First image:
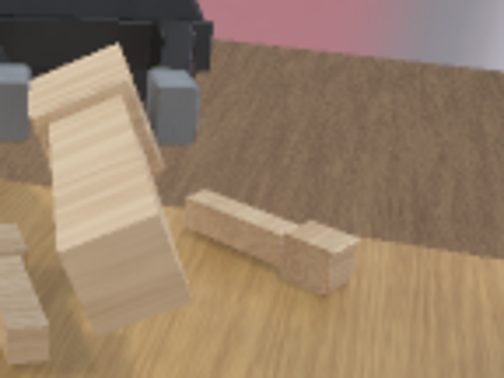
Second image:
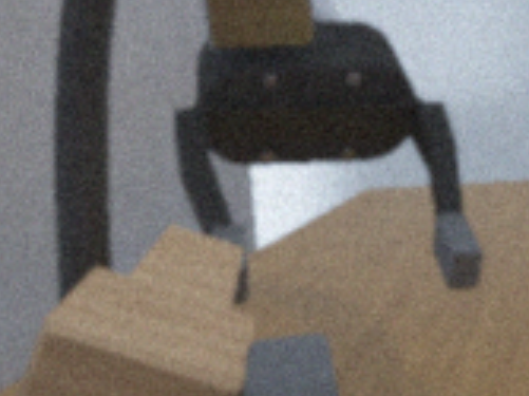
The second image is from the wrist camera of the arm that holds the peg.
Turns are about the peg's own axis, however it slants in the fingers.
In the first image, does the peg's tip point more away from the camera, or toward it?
Toward
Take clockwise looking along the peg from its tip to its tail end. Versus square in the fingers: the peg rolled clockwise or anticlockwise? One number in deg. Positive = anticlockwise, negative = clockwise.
+24
